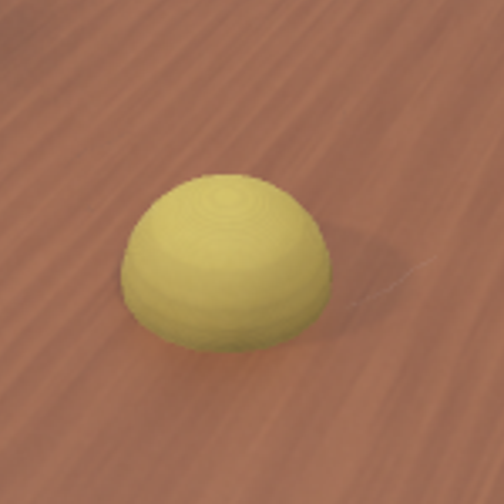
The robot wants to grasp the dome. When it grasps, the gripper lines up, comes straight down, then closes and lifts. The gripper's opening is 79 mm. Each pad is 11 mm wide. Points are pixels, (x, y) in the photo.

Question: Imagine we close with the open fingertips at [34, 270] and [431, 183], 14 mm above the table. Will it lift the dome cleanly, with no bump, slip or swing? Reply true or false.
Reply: false
